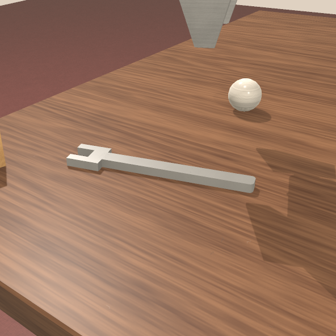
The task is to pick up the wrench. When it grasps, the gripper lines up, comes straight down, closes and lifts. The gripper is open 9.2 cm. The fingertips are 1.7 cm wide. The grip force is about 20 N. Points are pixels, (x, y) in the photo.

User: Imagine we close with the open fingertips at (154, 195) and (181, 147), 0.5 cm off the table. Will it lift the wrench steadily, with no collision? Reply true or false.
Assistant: true
